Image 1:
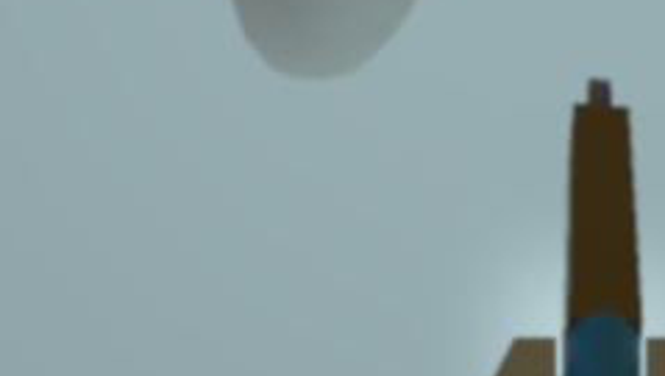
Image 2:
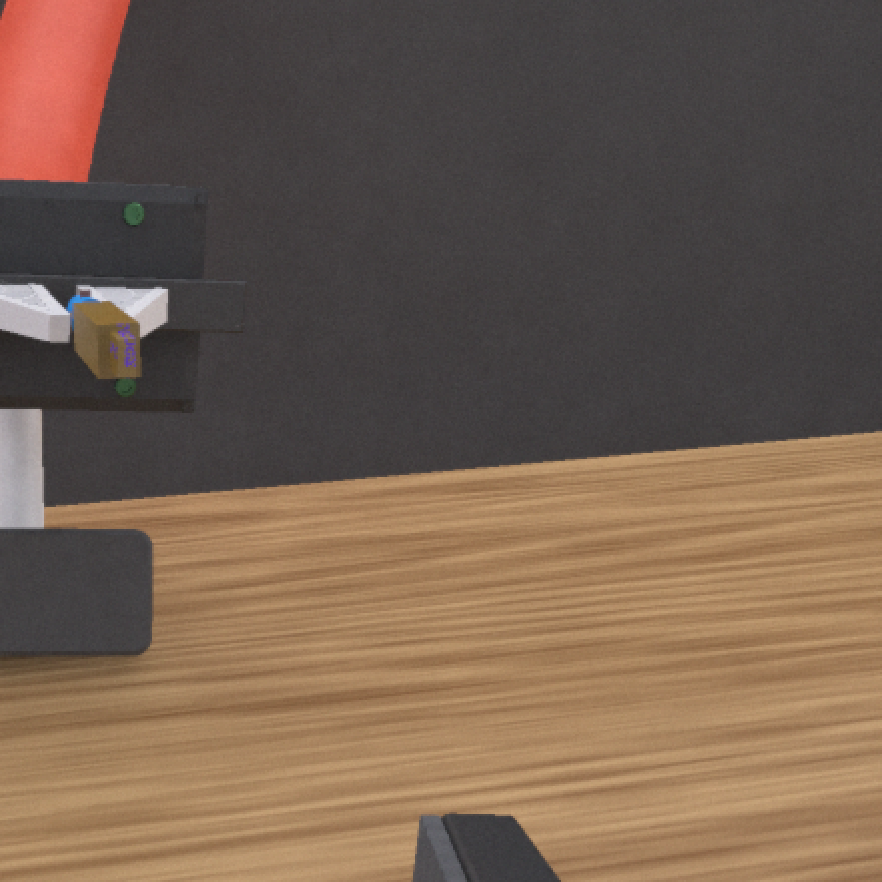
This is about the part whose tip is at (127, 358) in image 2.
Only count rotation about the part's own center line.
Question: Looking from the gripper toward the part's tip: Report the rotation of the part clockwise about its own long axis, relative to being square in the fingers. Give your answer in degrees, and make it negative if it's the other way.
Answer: 4.7
